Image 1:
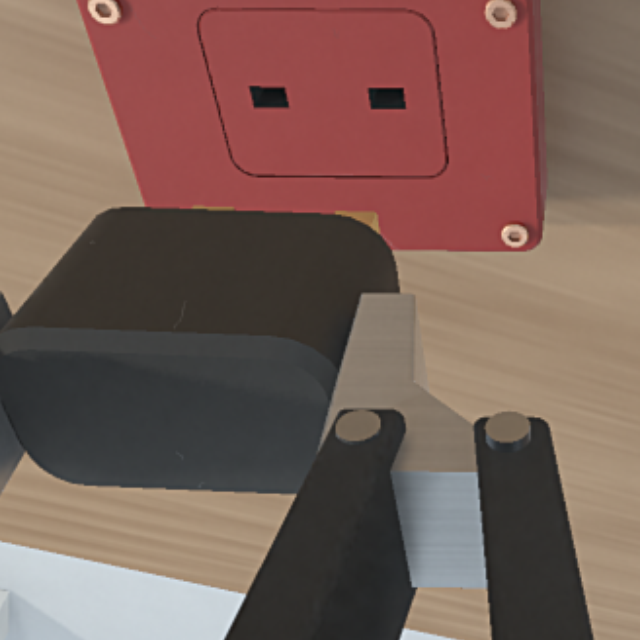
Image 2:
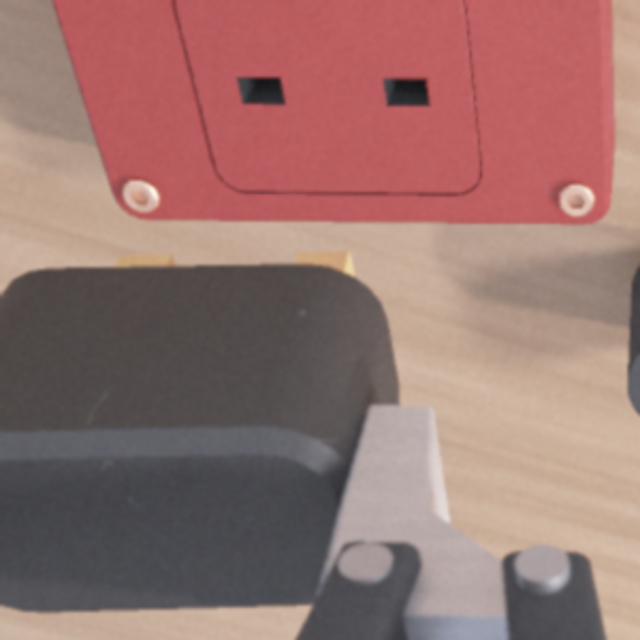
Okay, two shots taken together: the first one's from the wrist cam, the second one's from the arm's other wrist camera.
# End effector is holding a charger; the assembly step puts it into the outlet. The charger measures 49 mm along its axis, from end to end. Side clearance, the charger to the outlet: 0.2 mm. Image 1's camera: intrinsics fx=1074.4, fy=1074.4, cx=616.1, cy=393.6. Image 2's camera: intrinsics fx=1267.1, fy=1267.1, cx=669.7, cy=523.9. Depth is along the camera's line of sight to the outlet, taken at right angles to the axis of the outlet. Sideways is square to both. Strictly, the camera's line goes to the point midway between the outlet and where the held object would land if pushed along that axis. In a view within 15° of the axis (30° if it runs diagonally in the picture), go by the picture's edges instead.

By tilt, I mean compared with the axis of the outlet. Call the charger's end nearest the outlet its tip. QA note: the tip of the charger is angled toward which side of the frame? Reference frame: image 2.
Left
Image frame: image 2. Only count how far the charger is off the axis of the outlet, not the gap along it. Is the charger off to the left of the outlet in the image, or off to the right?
It's off to the left.
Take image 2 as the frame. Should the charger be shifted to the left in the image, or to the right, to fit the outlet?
It should be shifted to the right.
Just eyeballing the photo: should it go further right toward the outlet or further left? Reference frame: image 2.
It should go further right.
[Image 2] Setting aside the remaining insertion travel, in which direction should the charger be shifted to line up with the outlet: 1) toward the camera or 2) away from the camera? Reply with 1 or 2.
1
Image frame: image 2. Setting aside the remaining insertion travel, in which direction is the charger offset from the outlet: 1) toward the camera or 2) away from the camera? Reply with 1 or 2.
2
